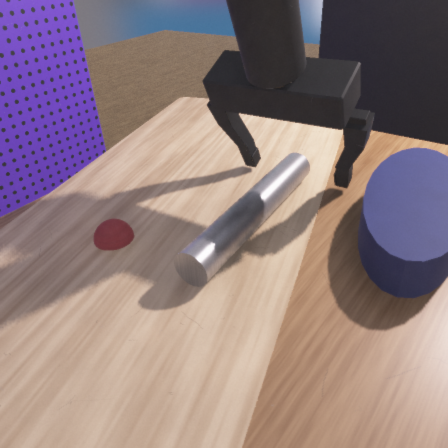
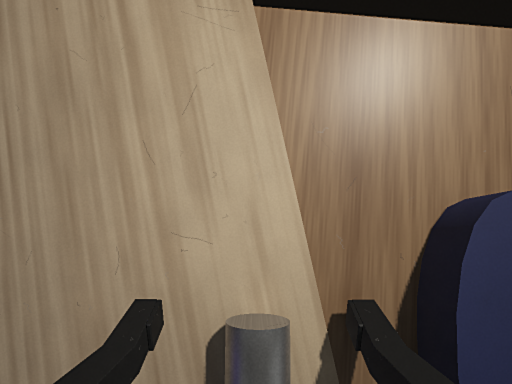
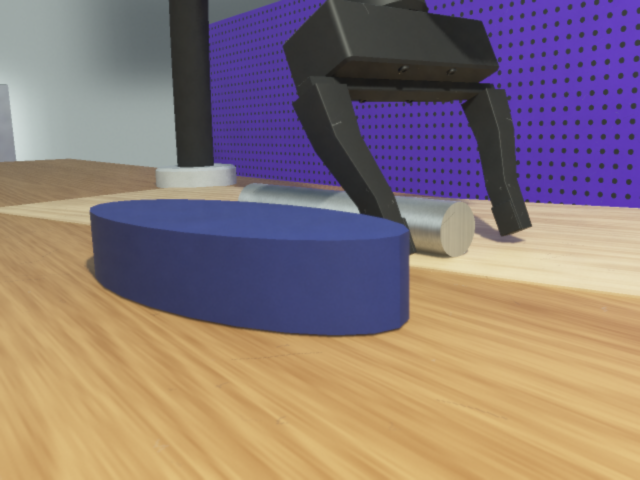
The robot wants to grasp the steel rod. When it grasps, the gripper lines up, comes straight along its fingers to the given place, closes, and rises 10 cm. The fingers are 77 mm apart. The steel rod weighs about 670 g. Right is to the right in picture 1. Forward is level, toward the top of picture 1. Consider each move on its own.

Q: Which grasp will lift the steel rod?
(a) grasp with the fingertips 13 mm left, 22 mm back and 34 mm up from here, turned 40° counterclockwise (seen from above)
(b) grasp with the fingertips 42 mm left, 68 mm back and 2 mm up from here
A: (b)

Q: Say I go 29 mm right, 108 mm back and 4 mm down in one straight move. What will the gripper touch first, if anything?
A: The oval block

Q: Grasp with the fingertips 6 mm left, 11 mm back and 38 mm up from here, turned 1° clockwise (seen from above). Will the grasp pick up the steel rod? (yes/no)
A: no
